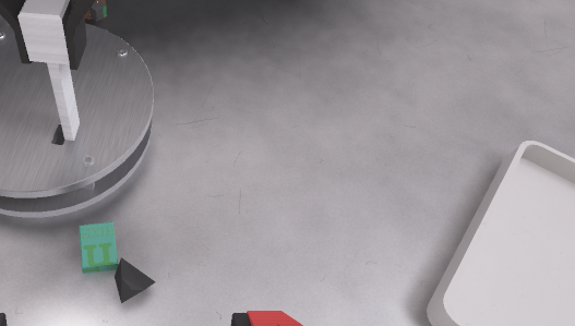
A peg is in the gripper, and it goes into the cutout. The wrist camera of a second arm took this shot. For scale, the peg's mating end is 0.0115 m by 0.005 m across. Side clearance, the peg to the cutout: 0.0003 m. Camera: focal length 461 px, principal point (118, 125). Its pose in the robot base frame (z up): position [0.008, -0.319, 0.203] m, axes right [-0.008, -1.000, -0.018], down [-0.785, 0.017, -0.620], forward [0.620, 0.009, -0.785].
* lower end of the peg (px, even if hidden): (72, 131)
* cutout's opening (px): (60, 134)
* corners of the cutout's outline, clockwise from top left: (58, 123), (69, 125), (62, 144), (51, 143)
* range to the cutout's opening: 22.5 cm
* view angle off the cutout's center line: 38°
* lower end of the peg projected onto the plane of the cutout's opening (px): (72, 131)

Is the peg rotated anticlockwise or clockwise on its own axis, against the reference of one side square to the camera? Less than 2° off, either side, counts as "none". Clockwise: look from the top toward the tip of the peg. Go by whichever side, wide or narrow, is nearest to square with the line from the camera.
clockwise

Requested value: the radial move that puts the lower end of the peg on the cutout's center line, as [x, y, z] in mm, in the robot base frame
[-1.3, 5.7, 0.0]

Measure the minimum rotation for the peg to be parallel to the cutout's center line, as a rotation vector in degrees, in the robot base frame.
[2, 0, 0]

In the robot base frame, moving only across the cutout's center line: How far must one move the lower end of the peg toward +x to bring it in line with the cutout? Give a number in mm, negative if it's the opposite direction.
-1

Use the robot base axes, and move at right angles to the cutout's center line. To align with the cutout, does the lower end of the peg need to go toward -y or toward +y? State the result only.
+y

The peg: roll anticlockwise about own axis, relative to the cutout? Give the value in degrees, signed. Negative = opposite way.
2

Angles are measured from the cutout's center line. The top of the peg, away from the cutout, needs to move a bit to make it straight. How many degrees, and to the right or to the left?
2° to the right
